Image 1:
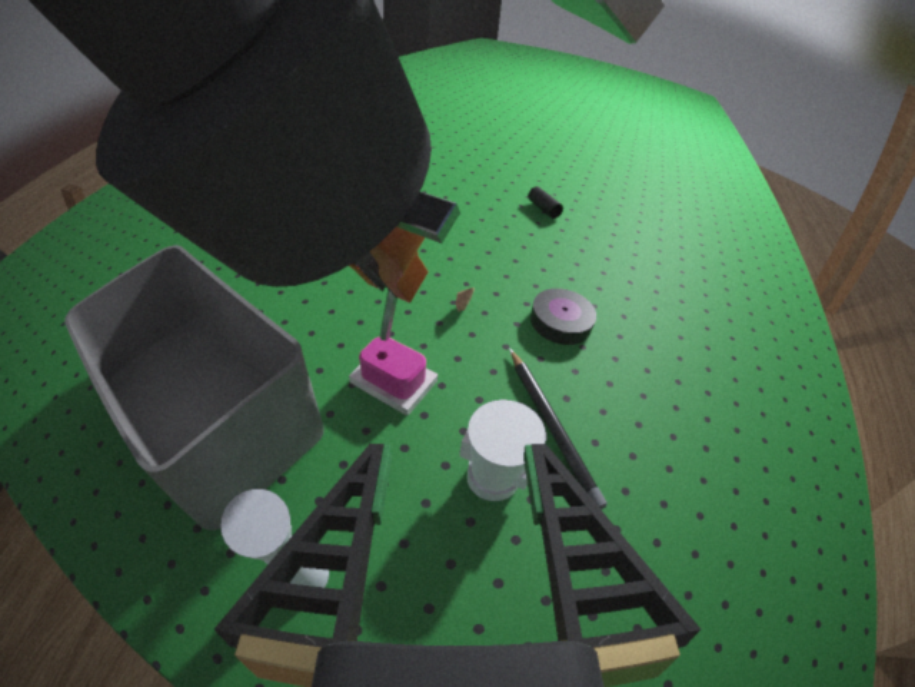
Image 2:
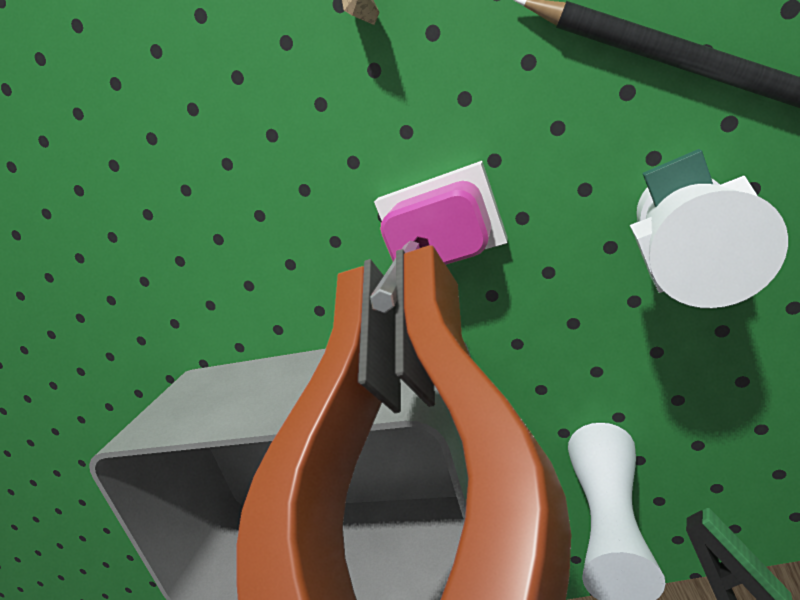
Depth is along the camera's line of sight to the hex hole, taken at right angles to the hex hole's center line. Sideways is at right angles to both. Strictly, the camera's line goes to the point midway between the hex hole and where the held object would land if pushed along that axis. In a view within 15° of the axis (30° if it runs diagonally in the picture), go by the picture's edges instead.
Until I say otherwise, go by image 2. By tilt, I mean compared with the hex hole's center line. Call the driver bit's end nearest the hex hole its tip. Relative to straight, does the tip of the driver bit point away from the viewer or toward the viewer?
away

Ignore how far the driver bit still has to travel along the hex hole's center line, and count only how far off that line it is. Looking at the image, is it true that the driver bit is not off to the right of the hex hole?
Yes

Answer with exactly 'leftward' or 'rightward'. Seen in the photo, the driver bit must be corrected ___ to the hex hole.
rightward

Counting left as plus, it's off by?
2.2 mm

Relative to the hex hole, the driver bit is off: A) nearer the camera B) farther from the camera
A

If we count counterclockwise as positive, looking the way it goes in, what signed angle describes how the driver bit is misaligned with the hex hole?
-10°
